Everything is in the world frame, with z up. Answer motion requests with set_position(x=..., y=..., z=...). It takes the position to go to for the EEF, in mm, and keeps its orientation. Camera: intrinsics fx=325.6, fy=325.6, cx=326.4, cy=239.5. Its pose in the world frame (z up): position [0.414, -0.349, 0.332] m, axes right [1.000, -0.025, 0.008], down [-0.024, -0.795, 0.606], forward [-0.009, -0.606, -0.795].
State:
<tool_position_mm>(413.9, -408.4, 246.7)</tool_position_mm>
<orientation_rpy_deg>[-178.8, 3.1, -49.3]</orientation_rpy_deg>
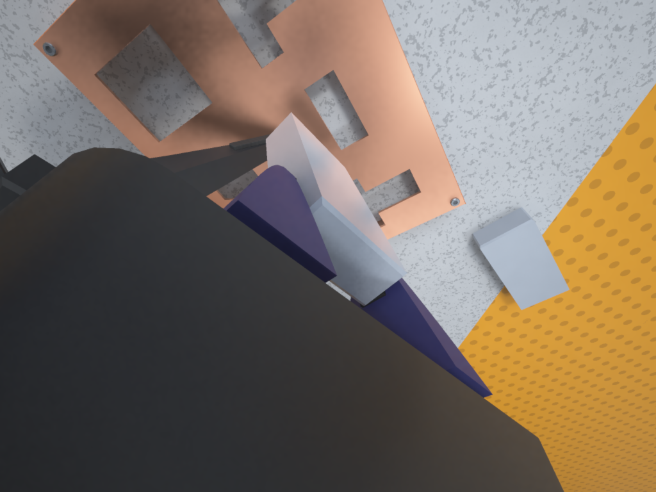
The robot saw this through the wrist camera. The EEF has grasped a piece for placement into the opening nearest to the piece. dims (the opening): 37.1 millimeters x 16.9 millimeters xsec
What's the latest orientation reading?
[-178.8, 3.1, -49.3]

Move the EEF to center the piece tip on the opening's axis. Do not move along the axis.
set_position(x=429.5, y=-397.4, z=246.7)

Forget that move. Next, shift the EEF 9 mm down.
set_position(x=413.9, y=-408.4, z=237.7)
